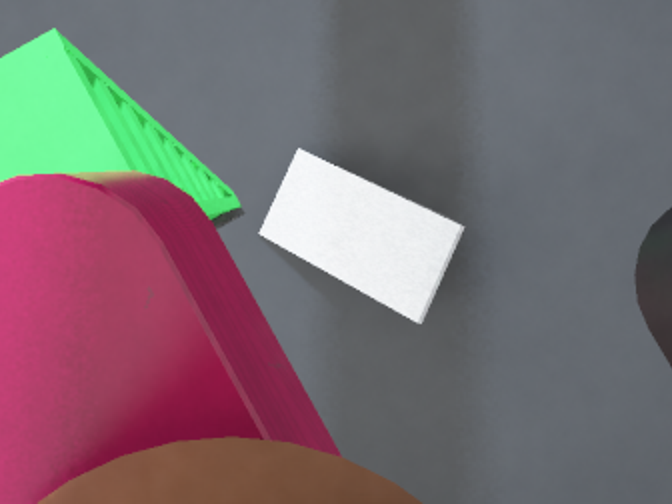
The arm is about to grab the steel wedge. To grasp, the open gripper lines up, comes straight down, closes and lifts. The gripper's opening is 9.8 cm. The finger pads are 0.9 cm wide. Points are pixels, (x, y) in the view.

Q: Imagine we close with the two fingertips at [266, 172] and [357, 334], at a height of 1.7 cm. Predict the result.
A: It slips out of the fingers as they lift.
